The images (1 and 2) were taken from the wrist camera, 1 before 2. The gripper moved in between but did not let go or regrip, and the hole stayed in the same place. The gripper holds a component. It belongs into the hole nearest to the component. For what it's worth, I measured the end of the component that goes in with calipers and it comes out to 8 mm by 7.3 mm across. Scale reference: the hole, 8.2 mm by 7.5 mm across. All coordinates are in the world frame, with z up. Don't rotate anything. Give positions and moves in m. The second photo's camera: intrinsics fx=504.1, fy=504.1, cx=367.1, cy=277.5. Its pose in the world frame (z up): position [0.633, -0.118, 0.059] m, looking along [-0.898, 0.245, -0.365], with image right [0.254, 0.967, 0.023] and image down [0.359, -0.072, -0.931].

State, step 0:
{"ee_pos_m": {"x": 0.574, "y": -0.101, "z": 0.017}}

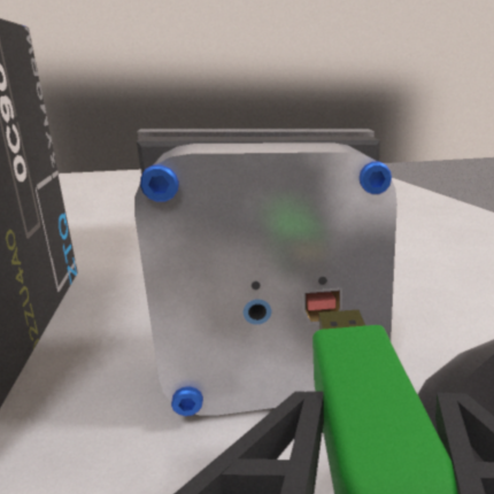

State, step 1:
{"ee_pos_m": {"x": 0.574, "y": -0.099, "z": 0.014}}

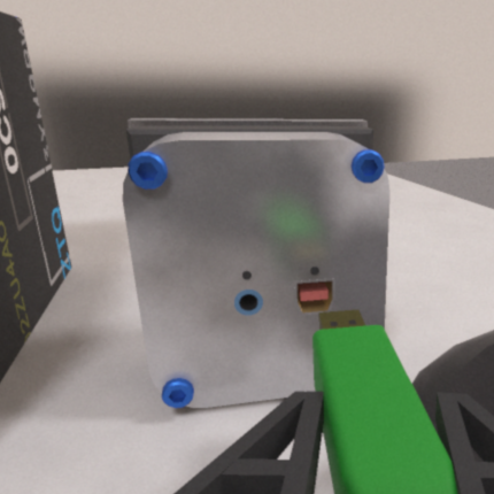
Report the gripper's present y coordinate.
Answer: -0.099 m
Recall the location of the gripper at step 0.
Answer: {"x": 0.574, "y": -0.101, "z": 0.017}
